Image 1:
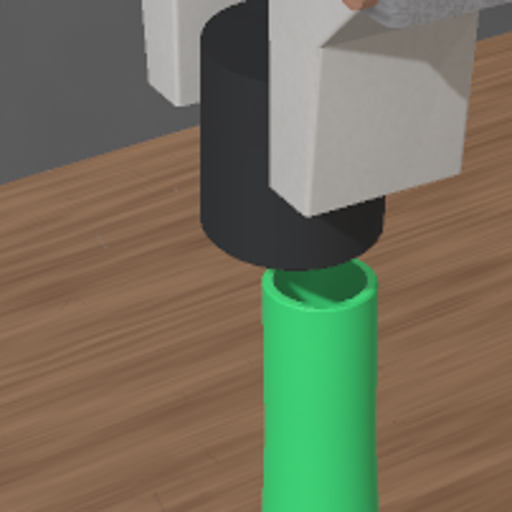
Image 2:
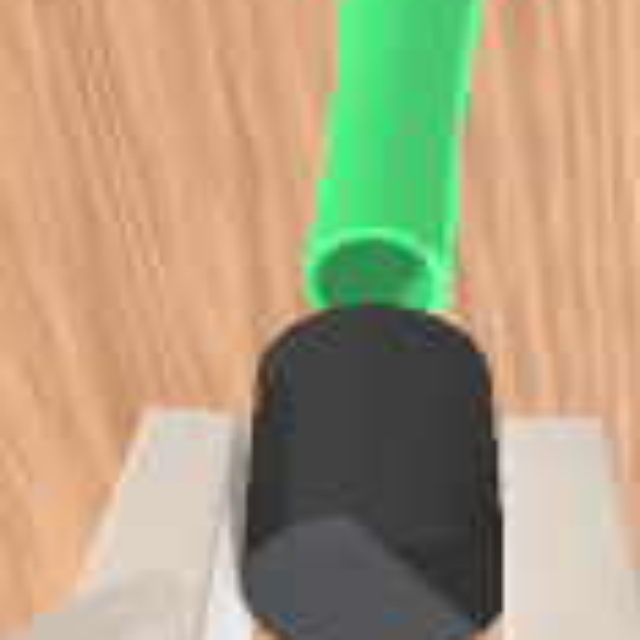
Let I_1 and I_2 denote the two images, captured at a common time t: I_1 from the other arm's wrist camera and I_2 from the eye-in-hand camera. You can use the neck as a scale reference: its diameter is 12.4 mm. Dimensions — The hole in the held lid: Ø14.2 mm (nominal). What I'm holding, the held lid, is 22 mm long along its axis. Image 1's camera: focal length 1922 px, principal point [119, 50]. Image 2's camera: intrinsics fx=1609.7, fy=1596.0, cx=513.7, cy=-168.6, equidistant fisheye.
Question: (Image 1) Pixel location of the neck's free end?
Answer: [320, 279]

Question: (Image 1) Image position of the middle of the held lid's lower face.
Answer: [291, 220]

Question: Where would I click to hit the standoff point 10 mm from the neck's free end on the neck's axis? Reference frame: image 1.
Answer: [319, 197]

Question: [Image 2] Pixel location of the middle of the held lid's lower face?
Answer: [373, 384]

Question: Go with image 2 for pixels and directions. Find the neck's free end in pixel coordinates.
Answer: [375, 284]

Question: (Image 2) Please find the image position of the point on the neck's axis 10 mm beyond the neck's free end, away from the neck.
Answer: [365, 367]

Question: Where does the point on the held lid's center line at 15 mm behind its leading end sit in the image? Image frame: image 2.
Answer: [373, 525]

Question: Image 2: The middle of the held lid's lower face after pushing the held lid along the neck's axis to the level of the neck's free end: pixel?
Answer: [381, 314]

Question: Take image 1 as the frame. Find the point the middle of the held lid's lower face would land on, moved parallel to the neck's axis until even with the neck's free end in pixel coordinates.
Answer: [292, 289]

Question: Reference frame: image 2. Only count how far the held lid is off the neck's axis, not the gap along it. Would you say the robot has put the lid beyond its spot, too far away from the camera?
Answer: Yes

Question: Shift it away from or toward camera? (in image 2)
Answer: Toward

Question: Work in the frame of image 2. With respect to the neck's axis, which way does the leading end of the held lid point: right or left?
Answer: Left

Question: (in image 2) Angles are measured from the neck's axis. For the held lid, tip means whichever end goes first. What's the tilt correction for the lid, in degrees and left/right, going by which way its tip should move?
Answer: 4° right
